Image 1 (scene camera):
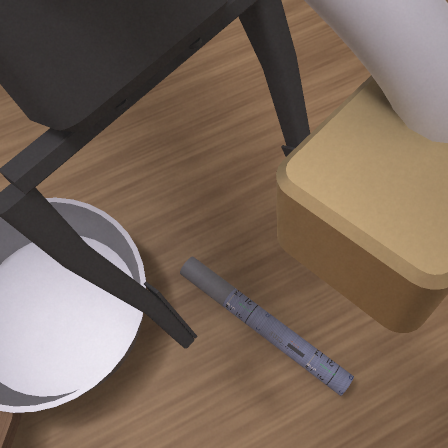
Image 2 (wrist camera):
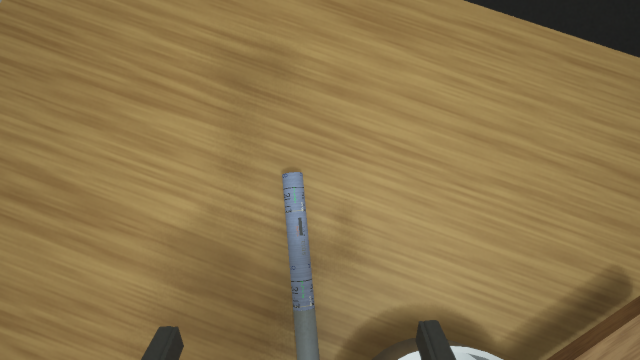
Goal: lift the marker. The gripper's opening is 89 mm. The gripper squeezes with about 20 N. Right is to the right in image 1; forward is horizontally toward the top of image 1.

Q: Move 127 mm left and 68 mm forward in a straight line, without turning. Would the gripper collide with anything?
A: No
